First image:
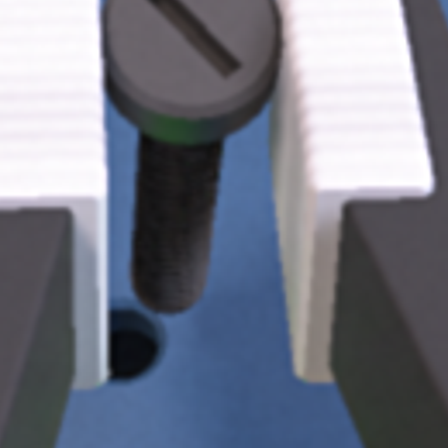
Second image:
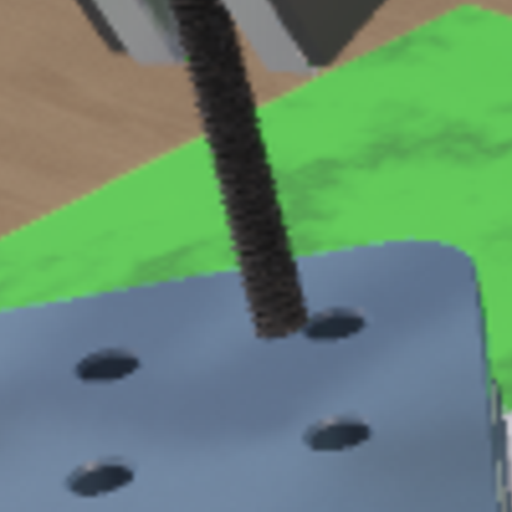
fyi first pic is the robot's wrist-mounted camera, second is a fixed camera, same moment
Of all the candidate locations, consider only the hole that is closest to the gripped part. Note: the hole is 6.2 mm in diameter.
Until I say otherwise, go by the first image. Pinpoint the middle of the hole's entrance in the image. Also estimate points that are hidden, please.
(120, 341)

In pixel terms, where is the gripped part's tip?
(167, 279)

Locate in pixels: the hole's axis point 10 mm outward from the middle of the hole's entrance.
(109, 294)

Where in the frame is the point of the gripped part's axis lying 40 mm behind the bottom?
(188, 54)

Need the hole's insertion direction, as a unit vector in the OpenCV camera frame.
[0.08, 0.49, 0.87]

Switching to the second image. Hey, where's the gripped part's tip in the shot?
(282, 327)

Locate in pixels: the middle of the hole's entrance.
(339, 432)

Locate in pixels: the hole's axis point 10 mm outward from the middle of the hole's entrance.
(322, 345)

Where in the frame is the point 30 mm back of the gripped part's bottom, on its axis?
(212, 52)

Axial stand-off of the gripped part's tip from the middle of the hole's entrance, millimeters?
11.3 mm

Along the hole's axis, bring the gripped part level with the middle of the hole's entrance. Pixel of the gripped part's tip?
(302, 425)

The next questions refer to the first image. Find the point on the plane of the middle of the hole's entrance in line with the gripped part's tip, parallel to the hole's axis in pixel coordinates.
(177, 333)

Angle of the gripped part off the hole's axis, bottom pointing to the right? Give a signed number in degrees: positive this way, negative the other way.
-5

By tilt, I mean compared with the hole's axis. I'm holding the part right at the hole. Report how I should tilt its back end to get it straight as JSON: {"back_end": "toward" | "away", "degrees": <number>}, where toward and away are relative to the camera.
{"back_end": "away", "degrees": 3}

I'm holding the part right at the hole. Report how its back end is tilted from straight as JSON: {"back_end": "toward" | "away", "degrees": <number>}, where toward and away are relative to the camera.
{"back_end": "toward", "degrees": 3}

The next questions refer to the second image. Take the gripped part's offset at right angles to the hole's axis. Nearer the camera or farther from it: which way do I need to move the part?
Nearer the camera.

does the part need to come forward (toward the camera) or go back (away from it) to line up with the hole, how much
forward, 3.1 mm
